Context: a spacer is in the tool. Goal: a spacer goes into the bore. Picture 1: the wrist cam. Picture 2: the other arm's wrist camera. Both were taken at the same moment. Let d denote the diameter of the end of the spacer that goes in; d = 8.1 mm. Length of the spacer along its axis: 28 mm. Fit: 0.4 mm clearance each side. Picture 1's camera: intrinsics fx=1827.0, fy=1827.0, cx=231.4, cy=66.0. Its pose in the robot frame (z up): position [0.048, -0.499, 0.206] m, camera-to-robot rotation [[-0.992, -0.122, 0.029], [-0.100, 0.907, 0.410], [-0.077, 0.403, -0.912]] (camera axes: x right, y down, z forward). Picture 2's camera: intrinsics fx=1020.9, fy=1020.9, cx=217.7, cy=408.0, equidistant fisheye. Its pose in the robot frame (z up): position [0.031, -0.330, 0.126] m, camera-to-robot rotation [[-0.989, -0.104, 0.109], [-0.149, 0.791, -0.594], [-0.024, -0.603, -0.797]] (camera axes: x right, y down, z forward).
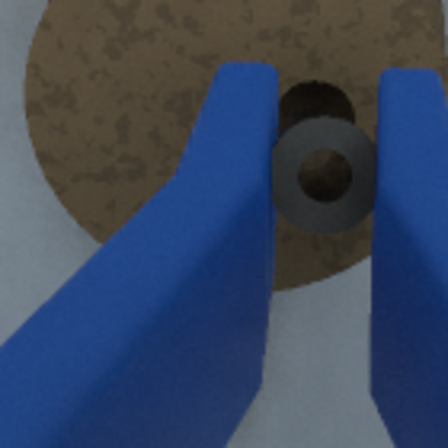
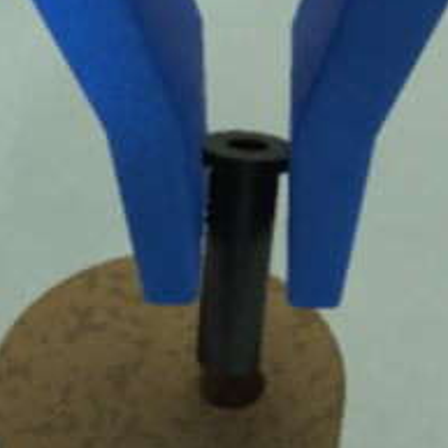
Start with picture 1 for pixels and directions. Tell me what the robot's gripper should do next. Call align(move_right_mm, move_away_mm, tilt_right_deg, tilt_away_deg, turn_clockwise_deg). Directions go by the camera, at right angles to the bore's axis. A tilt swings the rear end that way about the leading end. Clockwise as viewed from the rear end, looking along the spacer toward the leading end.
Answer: align(0.3, -0.8, -3, 21, 0)
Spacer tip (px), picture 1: (309, 146)
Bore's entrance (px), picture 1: (315, 117)
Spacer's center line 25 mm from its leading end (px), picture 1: (323, 172)
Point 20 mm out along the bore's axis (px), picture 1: (308, 201)
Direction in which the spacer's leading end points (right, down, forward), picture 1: [-0.01, -0.06, 1.00]
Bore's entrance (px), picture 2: (231, 382)
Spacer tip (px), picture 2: (227, 359)
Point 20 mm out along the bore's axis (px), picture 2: (229, 275)
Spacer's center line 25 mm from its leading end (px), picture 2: (245, 170)
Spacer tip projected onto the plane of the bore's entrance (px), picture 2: (228, 387)
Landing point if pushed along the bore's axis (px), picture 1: (311, 123)
